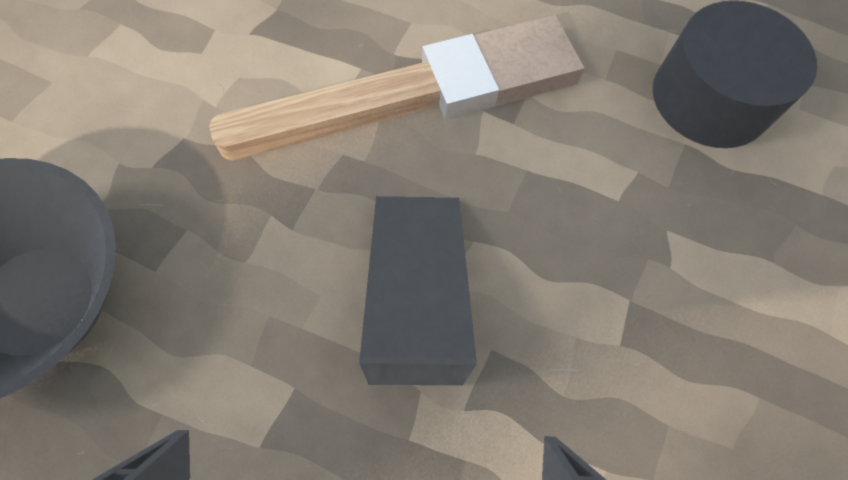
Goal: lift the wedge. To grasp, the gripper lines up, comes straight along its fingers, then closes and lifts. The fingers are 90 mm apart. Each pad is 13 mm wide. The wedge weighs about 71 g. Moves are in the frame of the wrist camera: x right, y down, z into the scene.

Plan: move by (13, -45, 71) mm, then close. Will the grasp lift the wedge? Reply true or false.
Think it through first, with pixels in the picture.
Open fingertips: (301, 263) and (536, 269)
Their height above the table: 25 mm
Way in: clear.
The fingers overlap it by 11 mm from their tips.
Width at the pads: 36 mm
Once gripped, the pads press on it head-on.
Weight: about 71 g
Center of mass: (417, 303)
The pads can hold that.
Answer: true

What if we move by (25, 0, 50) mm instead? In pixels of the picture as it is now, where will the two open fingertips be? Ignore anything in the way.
(325, 397) and (585, 402)

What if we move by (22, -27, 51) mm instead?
(315, 317) and (574, 323)

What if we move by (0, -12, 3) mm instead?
(195, 400) and (540, 407)

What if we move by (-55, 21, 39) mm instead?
(69, 472) and (348, 476)

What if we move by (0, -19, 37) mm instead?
(238, 349) and (518, 355)

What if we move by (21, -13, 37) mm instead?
(304, 368) and (584, 373)
